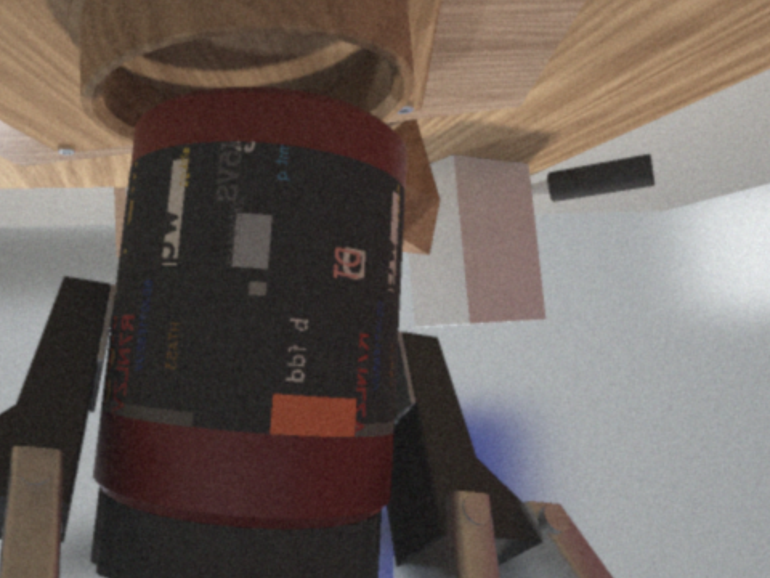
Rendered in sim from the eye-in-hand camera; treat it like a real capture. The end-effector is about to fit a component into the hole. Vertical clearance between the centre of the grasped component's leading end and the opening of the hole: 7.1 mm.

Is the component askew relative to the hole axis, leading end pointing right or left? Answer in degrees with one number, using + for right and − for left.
8.1
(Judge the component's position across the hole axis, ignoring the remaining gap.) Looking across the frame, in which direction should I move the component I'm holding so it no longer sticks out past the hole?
To the left.
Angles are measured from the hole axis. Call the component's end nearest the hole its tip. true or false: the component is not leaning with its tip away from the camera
false
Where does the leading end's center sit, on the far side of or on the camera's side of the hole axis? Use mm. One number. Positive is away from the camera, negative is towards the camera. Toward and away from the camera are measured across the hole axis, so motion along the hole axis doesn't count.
1.0
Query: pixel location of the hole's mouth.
(249, 109)
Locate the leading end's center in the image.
(270, 142)
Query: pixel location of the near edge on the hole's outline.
(242, 40)
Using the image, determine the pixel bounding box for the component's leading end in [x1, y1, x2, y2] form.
[146, 86, 396, 180]
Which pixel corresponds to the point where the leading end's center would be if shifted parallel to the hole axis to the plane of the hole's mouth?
(268, 109)
